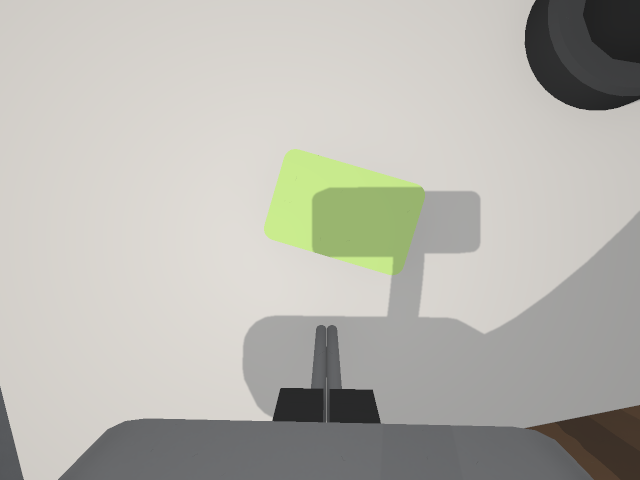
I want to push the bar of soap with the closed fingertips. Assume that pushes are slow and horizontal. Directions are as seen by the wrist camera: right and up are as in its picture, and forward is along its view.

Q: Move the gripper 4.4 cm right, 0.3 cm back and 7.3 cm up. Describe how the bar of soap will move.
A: It slides, and turns counterclockwise by about 40° (seen from above).
